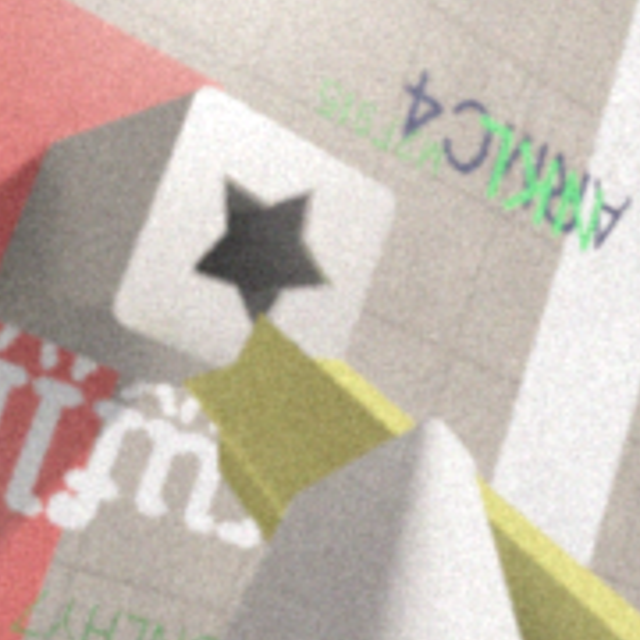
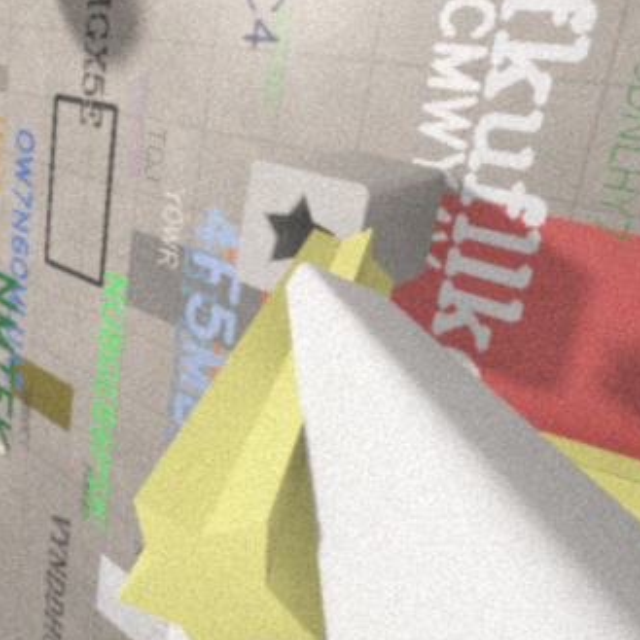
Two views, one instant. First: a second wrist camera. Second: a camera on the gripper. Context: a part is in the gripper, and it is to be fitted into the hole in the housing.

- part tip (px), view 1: (263, 395)
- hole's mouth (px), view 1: (264, 252)
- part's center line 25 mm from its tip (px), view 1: (325, 465)
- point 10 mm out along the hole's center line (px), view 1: (297, 249)
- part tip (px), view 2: (345, 265)
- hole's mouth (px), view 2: (296, 237)
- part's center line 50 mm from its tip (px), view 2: (309, 350)
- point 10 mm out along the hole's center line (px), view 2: (278, 242)
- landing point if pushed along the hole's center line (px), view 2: (367, 256)
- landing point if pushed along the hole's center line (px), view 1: (219, 389)
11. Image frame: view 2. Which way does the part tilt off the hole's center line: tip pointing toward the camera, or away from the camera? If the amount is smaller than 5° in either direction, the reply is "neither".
away
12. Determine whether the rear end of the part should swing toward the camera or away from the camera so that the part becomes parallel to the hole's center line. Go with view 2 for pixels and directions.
away
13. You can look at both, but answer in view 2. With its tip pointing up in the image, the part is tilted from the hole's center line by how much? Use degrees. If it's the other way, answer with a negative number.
13
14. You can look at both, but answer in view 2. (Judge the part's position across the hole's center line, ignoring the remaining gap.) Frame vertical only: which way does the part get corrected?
Toward the top
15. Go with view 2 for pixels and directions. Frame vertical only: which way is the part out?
Toward the bottom
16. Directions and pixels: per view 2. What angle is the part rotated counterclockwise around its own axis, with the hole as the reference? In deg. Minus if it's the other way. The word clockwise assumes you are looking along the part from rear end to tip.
-23
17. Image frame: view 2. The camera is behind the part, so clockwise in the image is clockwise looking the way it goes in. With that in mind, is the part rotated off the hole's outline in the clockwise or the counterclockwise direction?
It's rotated off in the clockwise direction.
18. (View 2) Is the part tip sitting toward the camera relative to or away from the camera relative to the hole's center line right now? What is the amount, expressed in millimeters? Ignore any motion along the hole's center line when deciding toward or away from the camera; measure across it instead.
toward, 19.2 mm
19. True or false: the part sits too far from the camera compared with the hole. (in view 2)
False
